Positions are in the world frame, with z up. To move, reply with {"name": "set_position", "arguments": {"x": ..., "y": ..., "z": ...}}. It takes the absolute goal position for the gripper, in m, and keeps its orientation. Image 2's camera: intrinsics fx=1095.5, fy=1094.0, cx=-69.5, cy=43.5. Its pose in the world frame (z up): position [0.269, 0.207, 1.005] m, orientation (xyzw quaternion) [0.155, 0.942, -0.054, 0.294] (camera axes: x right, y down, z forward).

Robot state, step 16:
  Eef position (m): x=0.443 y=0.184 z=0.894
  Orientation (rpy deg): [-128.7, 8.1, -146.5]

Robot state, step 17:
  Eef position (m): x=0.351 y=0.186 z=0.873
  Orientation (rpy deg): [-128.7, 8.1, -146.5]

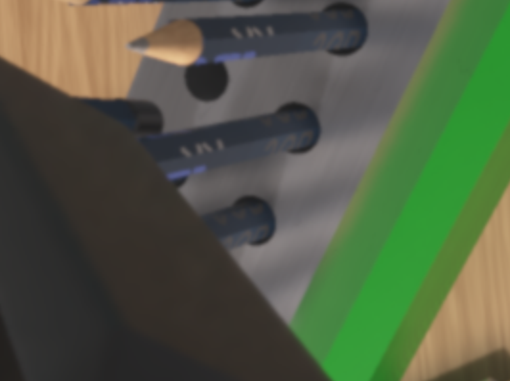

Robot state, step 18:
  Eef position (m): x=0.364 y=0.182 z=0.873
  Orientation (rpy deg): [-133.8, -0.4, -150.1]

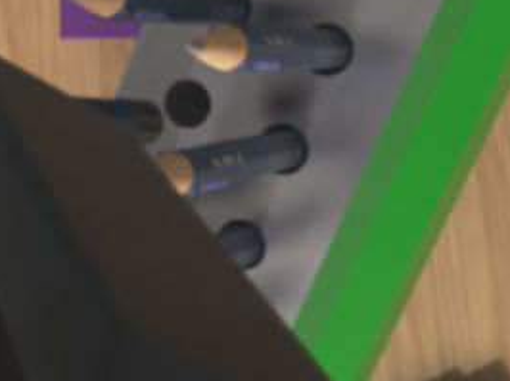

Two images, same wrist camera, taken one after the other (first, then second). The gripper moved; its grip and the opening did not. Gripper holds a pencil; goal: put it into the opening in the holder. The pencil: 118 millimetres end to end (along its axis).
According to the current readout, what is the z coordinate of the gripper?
0.873
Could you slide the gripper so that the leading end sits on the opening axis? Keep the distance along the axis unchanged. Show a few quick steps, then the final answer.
Now at x=0.364 y=0.182 z=0.873
Move by x=0.007 y=-0.005 z=0.000
x: 0.364 + 0.007 = 0.371
y: 0.182 - 0.005 = 0.177
z: 0.873 + 0.000 = 0.873
Final answer: {"name": "set_position", "arguments": {"x": 0.371, "y": 0.177, "z": 0.873}}
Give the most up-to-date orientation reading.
[-133.8, -0.4, -150.1]
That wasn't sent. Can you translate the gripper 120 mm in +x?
{"name": "set_position", "arguments": {"x": 0.484, "y": 0.182, "z": 0.873}}
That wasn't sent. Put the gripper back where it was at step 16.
{"name": "set_position", "arguments": {"x": 0.443, "y": 0.184, "z": 0.894}}
